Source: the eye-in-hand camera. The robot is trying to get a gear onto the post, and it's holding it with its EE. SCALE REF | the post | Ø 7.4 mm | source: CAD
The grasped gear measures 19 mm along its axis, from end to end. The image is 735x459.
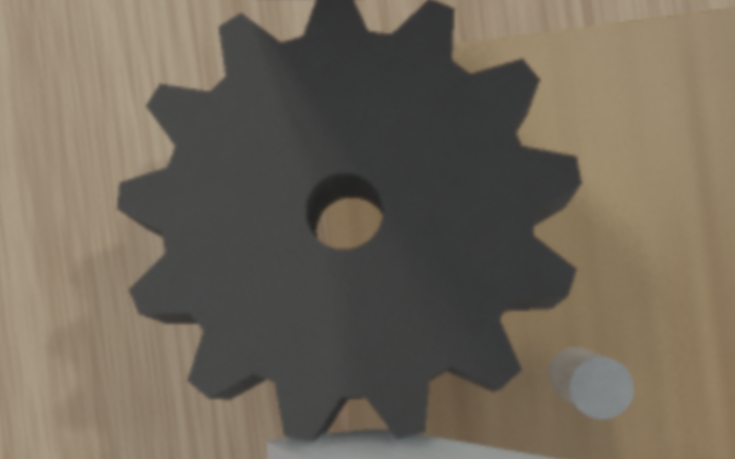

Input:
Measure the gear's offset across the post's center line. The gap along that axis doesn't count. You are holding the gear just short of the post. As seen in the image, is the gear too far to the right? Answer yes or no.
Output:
No

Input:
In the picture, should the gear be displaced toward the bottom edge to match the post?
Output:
Yes

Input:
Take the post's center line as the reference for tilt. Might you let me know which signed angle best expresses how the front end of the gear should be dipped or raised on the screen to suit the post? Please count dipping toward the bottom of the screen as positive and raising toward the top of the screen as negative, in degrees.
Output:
-5°

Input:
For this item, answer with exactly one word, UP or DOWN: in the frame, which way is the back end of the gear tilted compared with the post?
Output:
UP
